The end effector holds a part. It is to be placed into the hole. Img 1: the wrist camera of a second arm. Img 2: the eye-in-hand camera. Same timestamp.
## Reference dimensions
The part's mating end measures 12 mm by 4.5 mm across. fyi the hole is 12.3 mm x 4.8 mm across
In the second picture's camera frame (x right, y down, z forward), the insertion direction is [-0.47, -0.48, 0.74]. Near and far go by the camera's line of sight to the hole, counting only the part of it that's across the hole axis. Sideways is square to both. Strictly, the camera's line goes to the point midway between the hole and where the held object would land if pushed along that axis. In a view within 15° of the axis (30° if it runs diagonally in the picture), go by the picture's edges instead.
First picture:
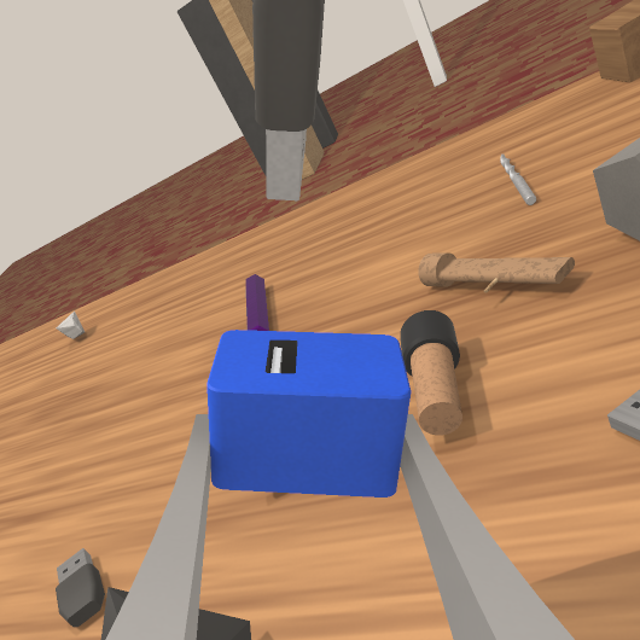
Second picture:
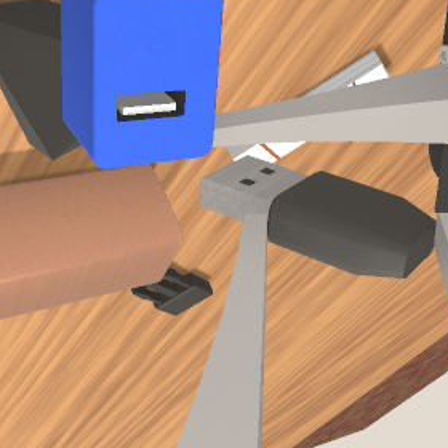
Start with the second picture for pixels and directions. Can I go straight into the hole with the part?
No. Swing the part's back end 22.9° to the left and 20.9° nearer to the camera, pivoting on its tip. Turn it 2.0° anticlockwise, as seen from its back end. Then guide it straight in.
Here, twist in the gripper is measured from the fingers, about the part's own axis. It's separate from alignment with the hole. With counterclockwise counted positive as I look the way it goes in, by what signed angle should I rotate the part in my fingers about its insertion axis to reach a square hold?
12.9°
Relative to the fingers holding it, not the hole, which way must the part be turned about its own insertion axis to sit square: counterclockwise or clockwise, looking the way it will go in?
Counterclockwise
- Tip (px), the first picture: (286, 169)
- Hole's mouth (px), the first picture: (282, 355)
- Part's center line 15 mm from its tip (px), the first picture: (289, 68)
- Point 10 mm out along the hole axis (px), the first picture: (283, 297)
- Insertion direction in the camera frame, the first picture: [0.00, 0.84, 0.55]
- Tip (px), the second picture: (223, 179)
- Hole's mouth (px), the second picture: (151, 105)
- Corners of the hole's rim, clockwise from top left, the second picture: (117, 95), (185, 89), (184, 115), (116, 122)
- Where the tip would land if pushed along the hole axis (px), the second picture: (152, 105)
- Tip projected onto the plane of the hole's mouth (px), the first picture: (282, 356)
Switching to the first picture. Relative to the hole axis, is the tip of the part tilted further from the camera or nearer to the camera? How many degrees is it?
Further, 30.6°
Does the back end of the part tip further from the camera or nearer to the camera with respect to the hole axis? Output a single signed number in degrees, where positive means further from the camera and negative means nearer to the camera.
-30.6
